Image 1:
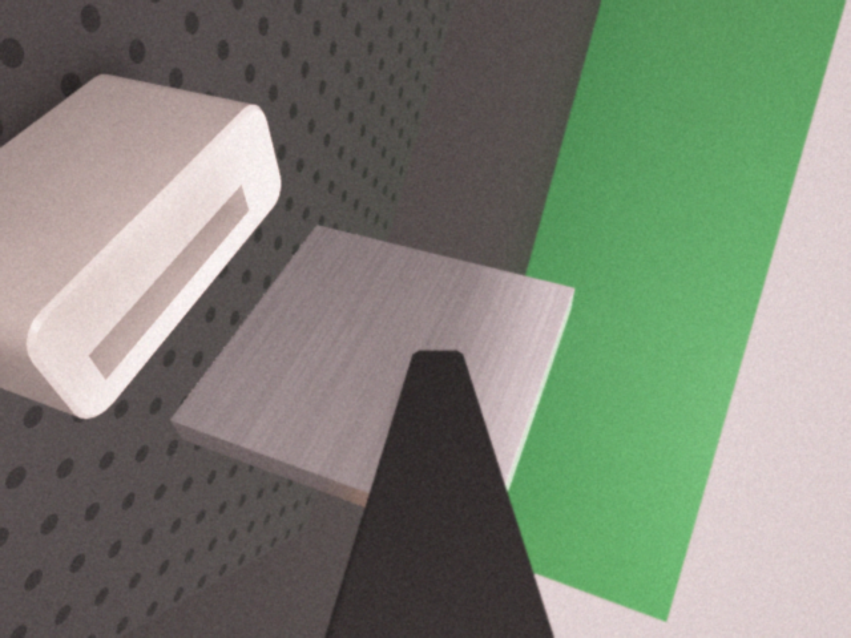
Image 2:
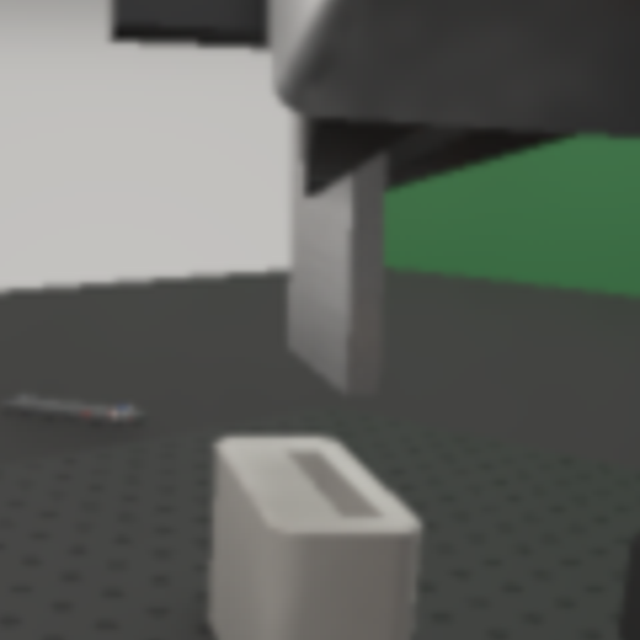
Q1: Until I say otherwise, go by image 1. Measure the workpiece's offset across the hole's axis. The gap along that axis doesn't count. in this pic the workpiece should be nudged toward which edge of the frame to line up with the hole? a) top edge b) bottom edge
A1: a
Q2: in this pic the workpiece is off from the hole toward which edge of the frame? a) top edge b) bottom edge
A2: b
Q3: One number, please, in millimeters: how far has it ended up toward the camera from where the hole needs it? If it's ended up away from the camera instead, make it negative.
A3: +8 mm
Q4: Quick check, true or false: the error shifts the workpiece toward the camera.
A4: True
